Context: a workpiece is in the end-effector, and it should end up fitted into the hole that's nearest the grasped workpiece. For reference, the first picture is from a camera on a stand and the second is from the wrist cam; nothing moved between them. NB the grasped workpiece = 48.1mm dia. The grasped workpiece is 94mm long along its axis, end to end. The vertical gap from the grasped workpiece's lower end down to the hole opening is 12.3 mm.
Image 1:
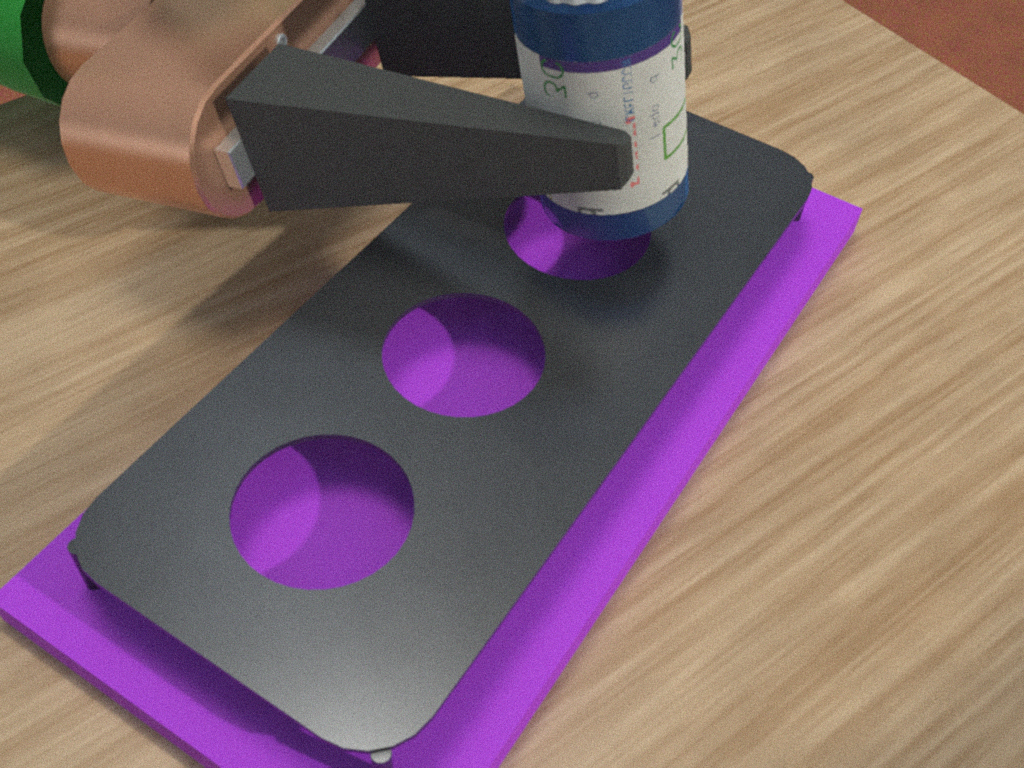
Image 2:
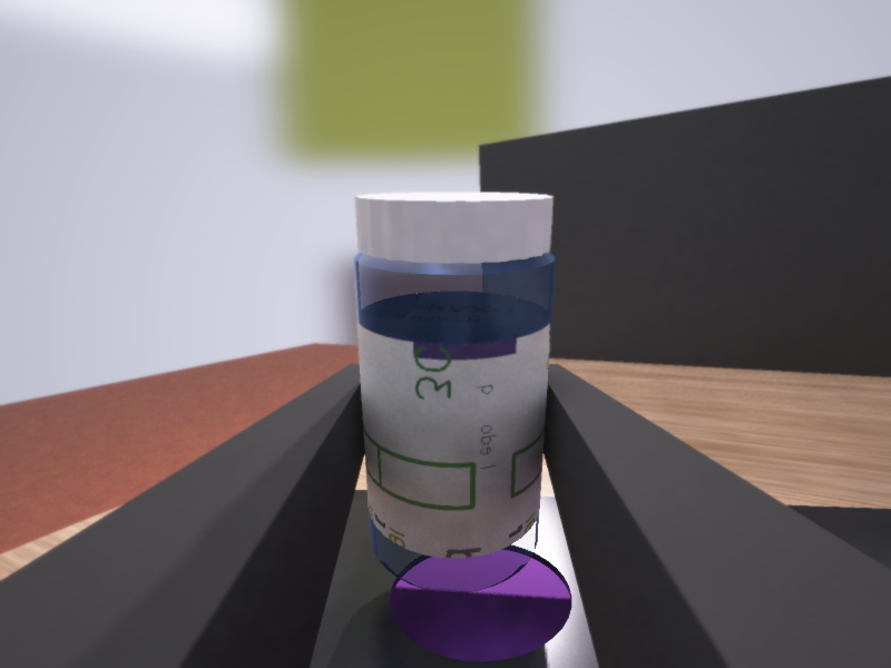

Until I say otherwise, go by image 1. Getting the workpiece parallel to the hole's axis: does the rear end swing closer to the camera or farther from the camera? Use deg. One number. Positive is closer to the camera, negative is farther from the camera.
1

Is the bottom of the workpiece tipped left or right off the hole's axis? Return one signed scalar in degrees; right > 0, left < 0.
11

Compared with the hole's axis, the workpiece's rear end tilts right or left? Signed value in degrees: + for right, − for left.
-11

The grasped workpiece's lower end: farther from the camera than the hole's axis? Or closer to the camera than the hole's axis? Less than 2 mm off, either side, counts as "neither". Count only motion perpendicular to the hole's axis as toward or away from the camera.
farther

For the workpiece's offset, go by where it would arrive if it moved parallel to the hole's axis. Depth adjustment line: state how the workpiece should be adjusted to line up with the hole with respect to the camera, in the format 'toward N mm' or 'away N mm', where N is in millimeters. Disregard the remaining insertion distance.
toward 3.7 mm
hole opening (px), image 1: [577, 227]
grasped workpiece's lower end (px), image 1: [614, 195]
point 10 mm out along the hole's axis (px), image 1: [580, 204]
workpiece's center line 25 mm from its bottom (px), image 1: [608, 132]
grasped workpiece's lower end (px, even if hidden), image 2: [454, 530]
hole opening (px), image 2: [479, 590]
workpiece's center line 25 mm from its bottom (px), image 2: [454, 455]
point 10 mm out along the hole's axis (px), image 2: [478, 555]
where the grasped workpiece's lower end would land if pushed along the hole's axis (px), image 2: [455, 570]
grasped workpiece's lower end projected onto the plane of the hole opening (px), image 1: [610, 223]

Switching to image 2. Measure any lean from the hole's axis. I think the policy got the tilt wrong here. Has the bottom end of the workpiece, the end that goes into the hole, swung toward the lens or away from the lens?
away

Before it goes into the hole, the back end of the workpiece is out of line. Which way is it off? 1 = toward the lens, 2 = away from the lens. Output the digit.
1

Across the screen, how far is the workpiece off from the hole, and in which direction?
6.7 mm to the left

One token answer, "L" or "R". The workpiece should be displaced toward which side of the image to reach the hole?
R

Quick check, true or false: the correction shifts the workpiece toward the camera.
True

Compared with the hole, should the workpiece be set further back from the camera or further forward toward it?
Further forward
